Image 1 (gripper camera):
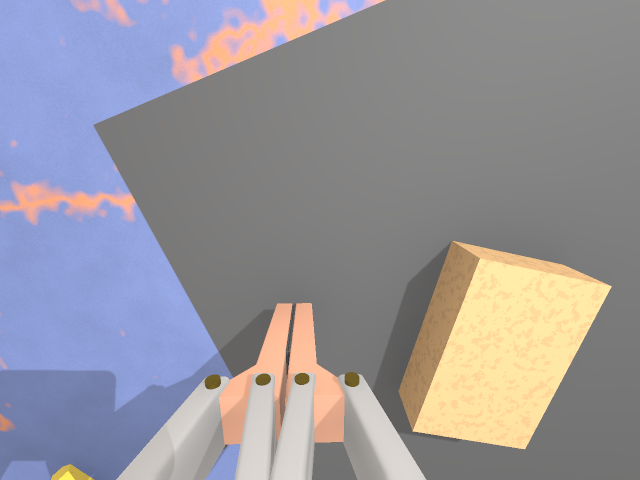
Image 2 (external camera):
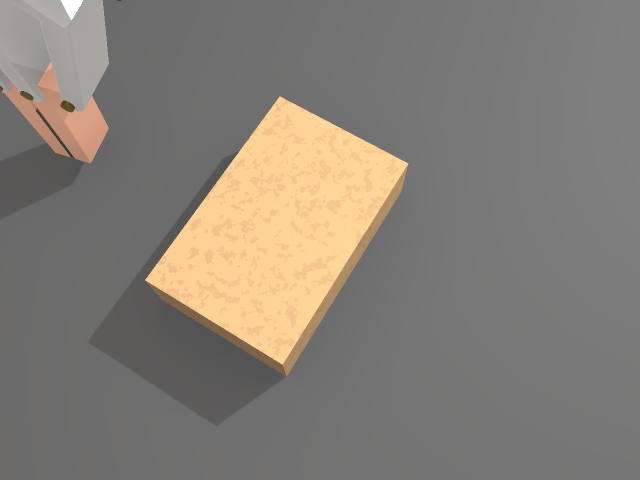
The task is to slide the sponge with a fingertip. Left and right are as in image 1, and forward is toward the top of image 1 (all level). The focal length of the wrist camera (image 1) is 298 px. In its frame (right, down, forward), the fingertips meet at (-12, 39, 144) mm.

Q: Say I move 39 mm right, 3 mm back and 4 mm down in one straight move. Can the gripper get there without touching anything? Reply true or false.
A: true

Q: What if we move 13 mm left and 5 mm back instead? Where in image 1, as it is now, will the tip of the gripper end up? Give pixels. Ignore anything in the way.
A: (267, 328)

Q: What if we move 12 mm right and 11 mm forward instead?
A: (319, 298)
